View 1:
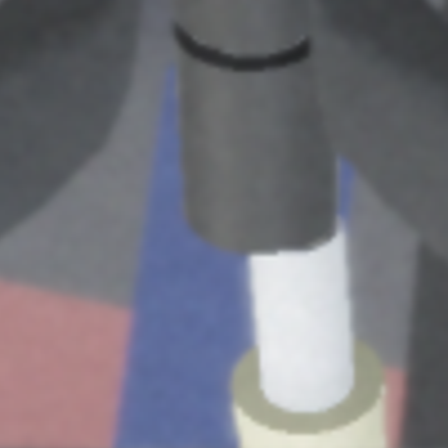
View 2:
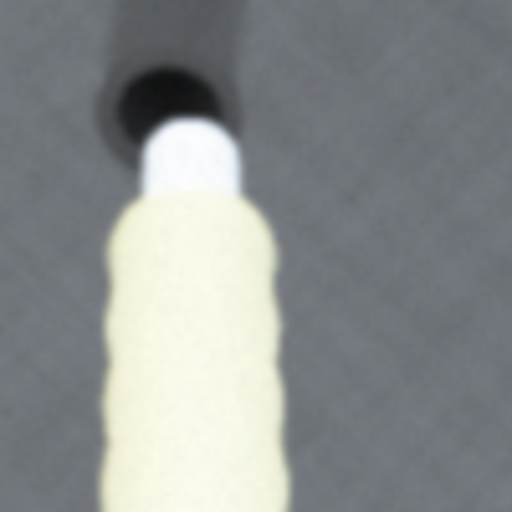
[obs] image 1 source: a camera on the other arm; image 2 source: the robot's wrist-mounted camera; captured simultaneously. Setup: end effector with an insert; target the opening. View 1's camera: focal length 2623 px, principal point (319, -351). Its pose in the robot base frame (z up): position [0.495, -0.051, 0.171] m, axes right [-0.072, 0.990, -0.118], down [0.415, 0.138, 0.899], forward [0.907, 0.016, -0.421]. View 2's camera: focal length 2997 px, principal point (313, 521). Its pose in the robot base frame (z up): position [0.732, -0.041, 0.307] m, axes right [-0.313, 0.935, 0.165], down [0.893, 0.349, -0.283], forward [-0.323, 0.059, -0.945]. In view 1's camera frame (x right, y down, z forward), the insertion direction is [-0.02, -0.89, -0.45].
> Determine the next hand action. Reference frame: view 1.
Move the insert 0.0020 m left and 0.0012 m closer to the camera. Then slide it straight in.
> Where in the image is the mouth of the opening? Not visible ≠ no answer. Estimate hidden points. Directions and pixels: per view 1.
(261, 204)
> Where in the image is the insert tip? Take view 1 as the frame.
(295, 224)
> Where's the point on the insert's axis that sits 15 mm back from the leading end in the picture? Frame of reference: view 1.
(310, 416)
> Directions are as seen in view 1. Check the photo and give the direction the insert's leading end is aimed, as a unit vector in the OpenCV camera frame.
[-0.06, -0.90, -0.43]
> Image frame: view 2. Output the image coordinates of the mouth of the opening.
(169, 114)
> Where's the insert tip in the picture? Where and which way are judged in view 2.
(190, 161)
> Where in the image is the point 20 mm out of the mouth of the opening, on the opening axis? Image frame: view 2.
(155, 276)
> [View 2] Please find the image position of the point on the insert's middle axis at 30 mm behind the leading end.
(193, 422)
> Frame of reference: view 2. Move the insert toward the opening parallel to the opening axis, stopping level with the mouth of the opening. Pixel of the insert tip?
(192, 141)
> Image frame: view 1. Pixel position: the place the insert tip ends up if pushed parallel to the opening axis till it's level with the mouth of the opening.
(294, 190)
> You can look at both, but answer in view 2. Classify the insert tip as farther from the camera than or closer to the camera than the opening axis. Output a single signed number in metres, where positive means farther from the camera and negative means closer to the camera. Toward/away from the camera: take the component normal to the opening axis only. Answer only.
+0.0018
